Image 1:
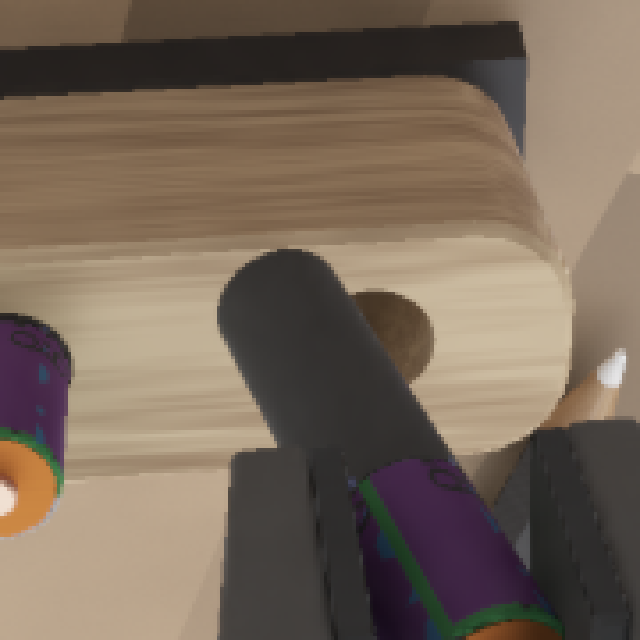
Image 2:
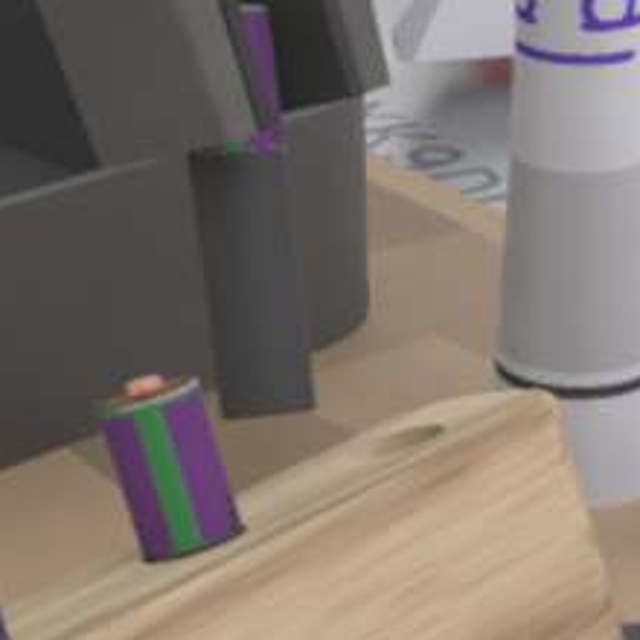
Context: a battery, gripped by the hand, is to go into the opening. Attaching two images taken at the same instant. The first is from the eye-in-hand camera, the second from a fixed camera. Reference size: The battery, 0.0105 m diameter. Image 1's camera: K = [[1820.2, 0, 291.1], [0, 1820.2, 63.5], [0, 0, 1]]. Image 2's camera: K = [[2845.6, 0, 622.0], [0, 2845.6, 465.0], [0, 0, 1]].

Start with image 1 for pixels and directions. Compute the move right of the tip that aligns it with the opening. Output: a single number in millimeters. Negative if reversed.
+7
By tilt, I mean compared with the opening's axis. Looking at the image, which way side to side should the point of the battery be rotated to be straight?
Right
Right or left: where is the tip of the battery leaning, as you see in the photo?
left
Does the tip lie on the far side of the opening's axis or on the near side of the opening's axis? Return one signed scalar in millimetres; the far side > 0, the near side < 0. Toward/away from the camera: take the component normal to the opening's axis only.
-10
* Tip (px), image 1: [277, 303]
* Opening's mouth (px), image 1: [370, 345]
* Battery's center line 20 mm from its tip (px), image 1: [361, 448]
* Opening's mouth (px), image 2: [395, 441]
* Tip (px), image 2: [269, 415]
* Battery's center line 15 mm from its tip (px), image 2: [251, 278]
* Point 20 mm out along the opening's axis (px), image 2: [343, 267]
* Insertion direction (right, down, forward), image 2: [0.26, 0.94, 0.22]
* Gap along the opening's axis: 7 mm
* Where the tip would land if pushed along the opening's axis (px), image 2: [286, 472]
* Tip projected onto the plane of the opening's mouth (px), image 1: [271, 260]
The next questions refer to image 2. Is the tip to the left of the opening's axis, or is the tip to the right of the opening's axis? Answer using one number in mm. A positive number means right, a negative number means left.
-12
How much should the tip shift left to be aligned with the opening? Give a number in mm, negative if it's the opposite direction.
-12
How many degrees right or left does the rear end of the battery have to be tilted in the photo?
9.7° left.
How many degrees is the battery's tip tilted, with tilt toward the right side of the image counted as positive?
-9.7°
